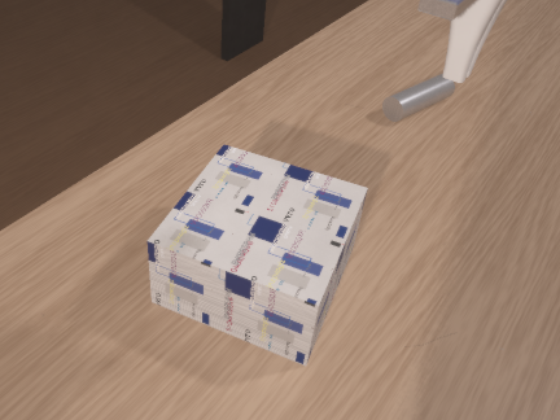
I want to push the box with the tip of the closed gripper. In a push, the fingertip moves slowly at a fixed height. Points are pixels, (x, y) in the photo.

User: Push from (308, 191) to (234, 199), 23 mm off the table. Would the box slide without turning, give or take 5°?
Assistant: No
